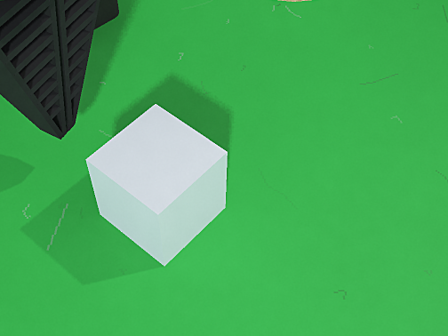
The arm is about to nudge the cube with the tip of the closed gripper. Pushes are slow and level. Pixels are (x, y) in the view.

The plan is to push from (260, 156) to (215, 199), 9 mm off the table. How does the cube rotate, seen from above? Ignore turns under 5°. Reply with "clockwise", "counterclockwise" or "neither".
clockwise
